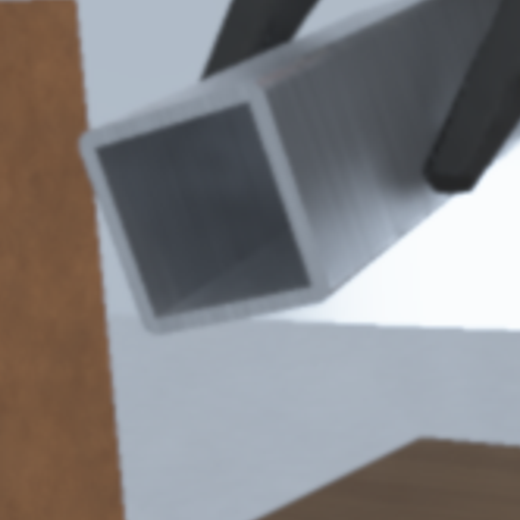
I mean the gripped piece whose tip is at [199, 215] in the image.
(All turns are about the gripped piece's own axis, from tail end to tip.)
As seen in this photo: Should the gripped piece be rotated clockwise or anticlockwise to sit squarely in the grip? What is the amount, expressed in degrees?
19° clockwise
